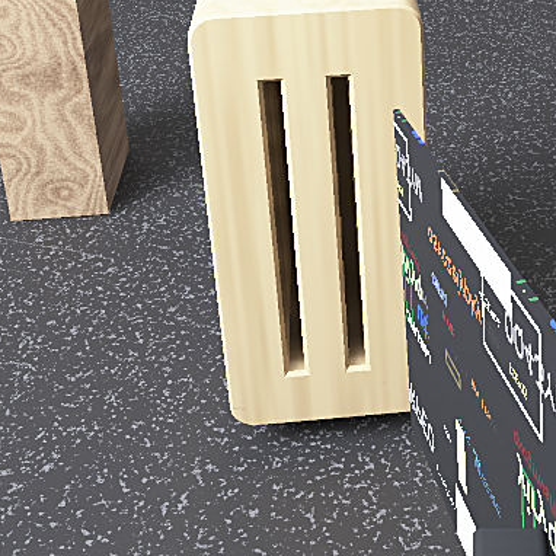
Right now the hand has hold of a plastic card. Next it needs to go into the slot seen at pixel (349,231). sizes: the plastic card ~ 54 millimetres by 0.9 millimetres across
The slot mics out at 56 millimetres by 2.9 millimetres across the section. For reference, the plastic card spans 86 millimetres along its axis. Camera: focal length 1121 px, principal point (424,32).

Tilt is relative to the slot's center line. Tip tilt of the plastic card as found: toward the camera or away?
As found, the tip is tilted 5° away from the camera.

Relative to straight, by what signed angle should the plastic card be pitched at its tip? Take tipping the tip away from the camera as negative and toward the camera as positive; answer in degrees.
+5°

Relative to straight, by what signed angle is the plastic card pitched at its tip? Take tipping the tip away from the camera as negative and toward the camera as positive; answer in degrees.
-5°

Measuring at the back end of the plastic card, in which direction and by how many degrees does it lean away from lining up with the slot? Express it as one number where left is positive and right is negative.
-10°

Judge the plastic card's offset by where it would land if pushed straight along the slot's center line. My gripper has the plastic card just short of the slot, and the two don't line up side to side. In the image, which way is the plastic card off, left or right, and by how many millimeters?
Right, 8 mm

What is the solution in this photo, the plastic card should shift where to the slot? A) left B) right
A

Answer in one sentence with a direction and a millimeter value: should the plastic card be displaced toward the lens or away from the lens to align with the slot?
It should be displaced 1 mm away from the lens.

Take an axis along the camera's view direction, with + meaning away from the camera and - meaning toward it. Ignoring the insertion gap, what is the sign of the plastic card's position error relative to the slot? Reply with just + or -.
-

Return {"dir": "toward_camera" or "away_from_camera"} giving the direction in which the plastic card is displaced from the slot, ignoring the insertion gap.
{"dir": "toward_camera"}
